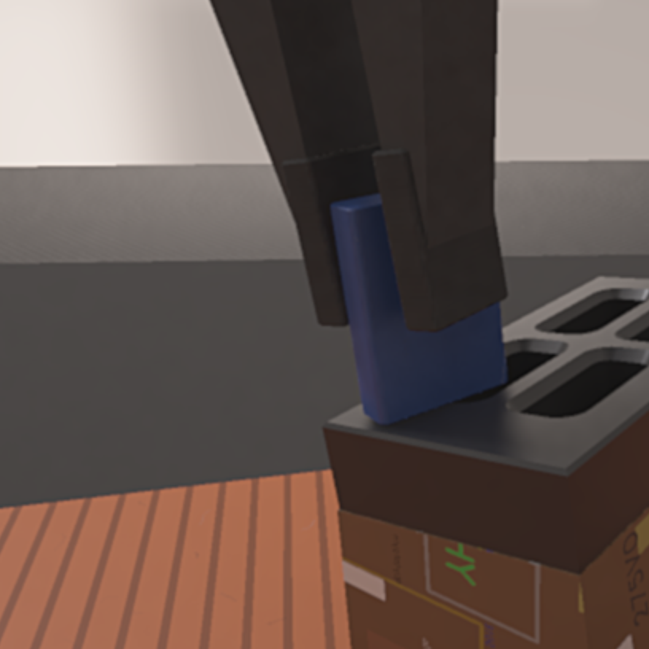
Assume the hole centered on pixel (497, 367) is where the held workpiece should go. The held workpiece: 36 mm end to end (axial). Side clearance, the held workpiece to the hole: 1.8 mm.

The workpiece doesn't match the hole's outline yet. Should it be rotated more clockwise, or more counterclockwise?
It should be rotated more counterclockwise.
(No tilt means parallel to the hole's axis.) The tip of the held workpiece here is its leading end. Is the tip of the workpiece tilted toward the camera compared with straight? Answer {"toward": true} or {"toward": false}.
{"toward": false}
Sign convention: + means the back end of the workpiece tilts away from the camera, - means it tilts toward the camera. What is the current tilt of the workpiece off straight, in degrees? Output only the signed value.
-2
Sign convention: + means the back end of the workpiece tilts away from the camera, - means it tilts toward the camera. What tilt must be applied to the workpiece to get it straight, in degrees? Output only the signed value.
+2
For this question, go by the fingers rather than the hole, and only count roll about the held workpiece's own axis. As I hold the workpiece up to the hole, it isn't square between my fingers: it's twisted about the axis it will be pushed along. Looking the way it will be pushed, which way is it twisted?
Clockwise
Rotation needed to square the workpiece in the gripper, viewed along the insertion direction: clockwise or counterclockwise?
Counterclockwise
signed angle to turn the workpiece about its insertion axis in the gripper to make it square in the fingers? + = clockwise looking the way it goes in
-19°
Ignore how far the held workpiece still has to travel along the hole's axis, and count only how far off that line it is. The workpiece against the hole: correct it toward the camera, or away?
away
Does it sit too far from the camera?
No.
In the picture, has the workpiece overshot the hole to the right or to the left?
It has overshot to the left.
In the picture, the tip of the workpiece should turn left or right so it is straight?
right
